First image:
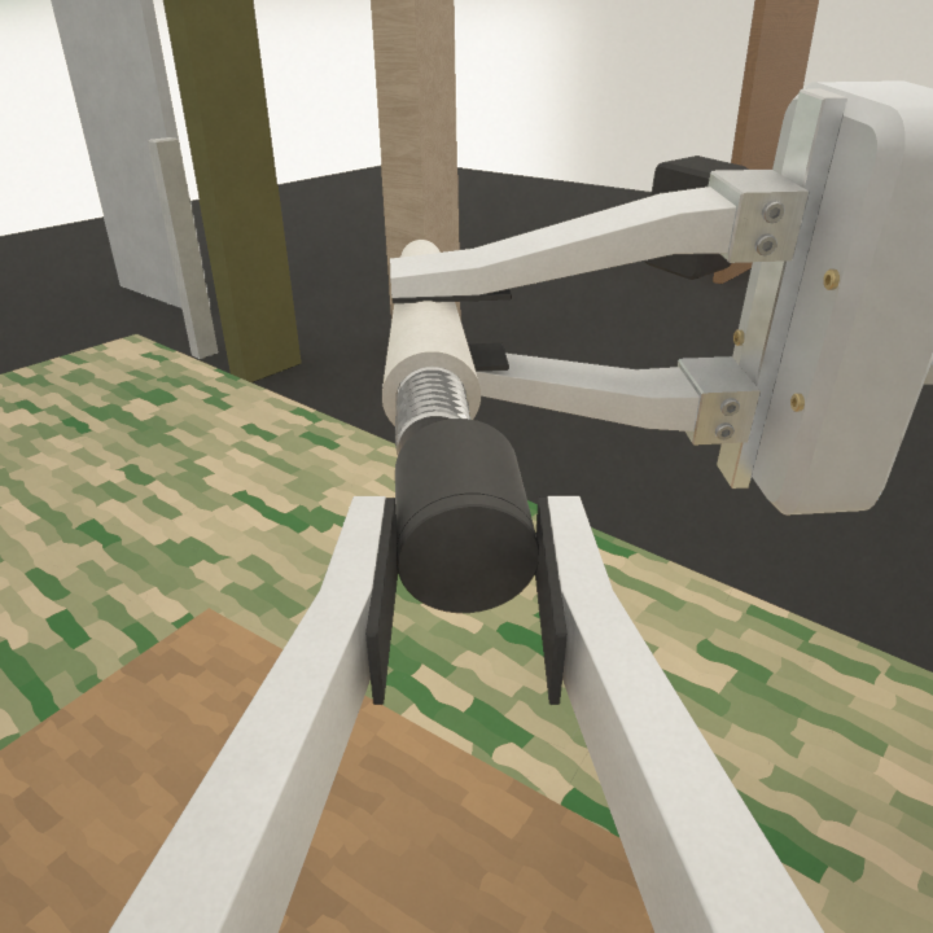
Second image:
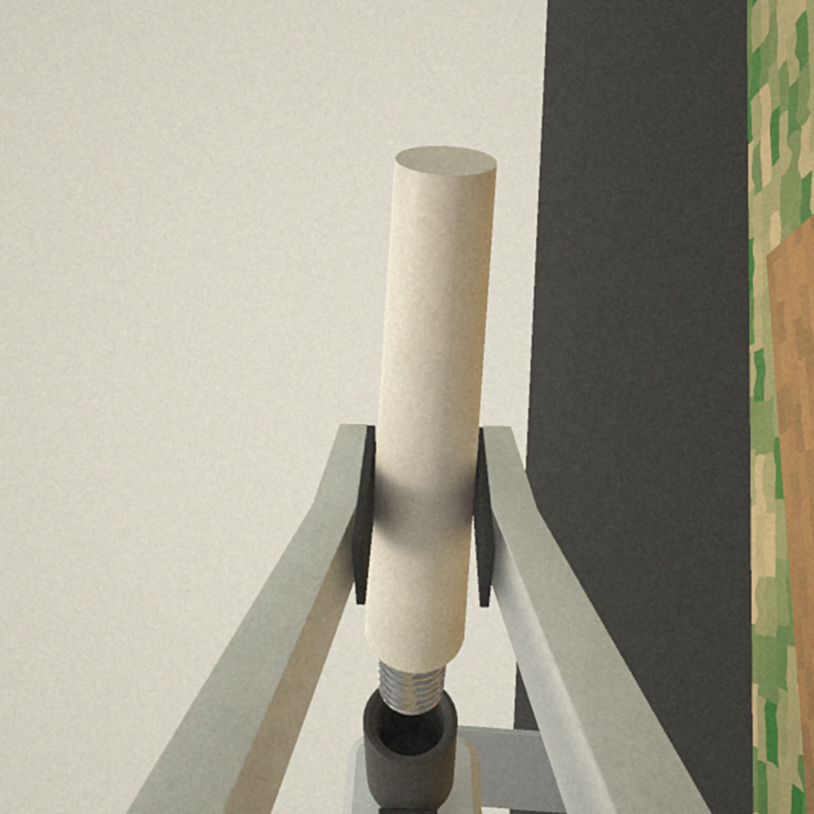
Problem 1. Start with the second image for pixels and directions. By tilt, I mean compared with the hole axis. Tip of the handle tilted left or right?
Left
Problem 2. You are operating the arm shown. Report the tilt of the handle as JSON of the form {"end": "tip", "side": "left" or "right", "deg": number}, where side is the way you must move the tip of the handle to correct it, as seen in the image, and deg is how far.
{"end": "tip", "side": "right", "deg": 2.2}
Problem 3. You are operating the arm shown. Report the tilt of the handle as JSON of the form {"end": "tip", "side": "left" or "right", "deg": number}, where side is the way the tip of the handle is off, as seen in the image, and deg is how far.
{"end": "tip", "side": "left", "deg": 2.2}
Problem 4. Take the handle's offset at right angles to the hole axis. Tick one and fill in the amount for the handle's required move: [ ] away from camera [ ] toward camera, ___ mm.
Toward camera, 3.4 mm
